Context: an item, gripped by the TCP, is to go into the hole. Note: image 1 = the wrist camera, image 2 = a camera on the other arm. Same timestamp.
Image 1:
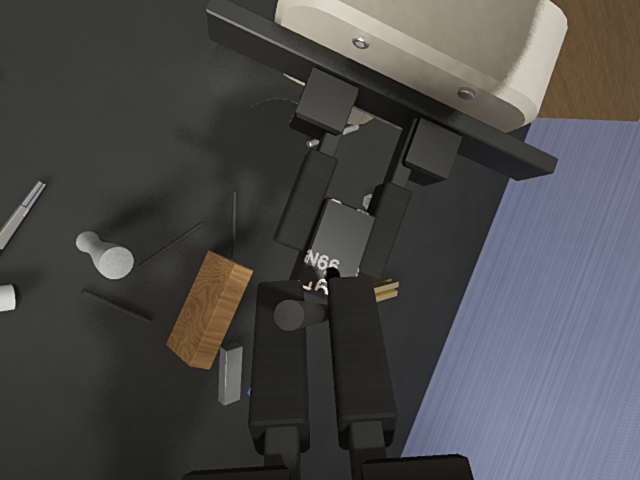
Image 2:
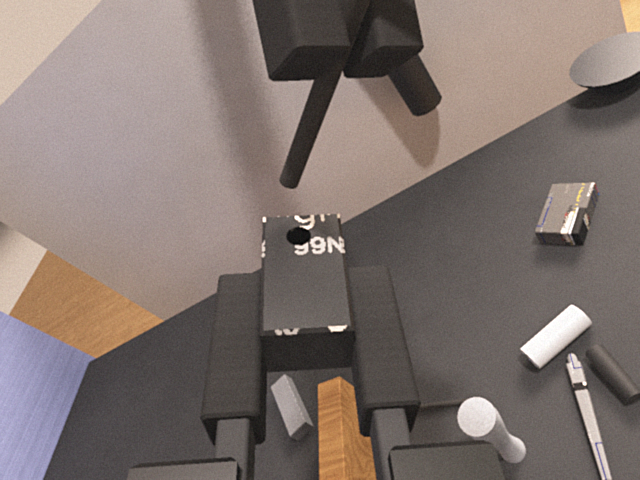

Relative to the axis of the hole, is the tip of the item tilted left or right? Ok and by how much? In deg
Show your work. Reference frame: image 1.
Tip at [329, 312]
50 mm back along its center line: [303, 314]
If it were straight, that would be at [404, 328]
The difference has a component of 95.3 px left
At about 5.64 px/mm, that's 95.3 / 5.64 = 16.9 mm
Its tail end leans asin(16.9 / 50) = 20° that way, so its tip points right
Answer: Right, 20°
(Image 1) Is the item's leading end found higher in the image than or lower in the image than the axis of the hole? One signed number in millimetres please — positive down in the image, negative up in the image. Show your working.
Tip at [329, 312], hole at [331, 275]
Gap along the axis ≈ 5.2 mm
Pushed straight in, it lands at [324, 311]
Its miss has a component of 36.1 px down in the image
Scale that way ≈ 3.45 px/mm
Offset = 36.1 / 3.45 = 10.5 mm
Answer: 10.5
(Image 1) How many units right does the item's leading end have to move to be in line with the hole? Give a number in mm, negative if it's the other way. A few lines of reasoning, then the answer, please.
Tip at [329, 312], hole at [331, 275]
Gap along the axis ≈ 5.2 mm
Pushed straight in, it lands at [324, 311]
Its miss has a component of 7.1 px left
Scale that way ≈ 3.32 px/mm
Offset = 7.1 / 3.32 = 2.1 mm
Answer: 2.1
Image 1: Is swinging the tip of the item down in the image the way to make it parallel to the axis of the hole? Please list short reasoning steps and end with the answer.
Tip at [329, 312]
50 mm back along its center line: [303, 314]
If it were straight, that would be at [404, 328]
The difference has a component of 14.7 px up in the image
At about 5.99 px/mm, that's 14.7 / 5.99 = 2.5 mm
Its tail end leans asin(2.5 / 50) = 3° that way, so its tip points down in the image
Answer: No
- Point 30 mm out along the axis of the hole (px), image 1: [366, 272]
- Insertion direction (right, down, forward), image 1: [-0.23, 0.11, 0.97]
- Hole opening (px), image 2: [298, 235]
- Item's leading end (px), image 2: [288, 182]
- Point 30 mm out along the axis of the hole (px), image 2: [290, 109]
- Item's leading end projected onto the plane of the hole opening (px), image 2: [290, 199]
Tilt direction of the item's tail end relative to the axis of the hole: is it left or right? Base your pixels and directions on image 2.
Right
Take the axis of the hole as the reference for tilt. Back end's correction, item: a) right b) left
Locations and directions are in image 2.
b
